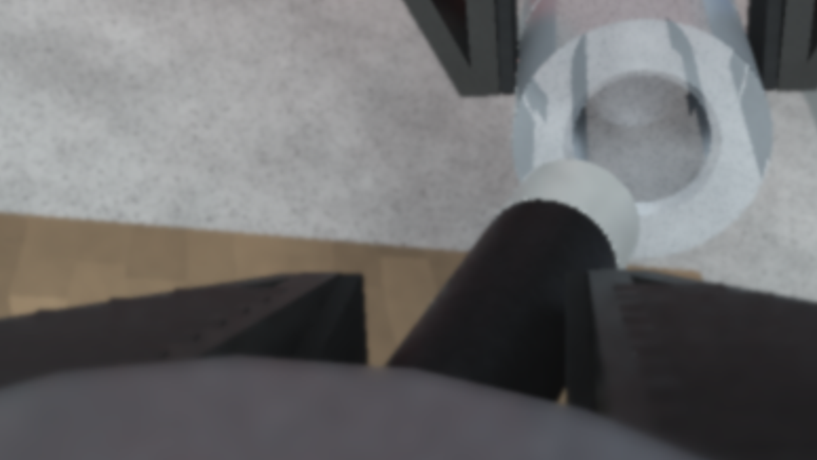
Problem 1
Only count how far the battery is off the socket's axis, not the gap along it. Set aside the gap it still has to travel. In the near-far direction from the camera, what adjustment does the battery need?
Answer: Move it farther from the camera.

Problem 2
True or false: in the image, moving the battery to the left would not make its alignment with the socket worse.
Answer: False

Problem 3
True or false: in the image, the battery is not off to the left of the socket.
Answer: False

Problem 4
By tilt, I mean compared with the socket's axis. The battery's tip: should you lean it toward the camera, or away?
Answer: toward

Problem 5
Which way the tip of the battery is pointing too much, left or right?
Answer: It points too much to the right.
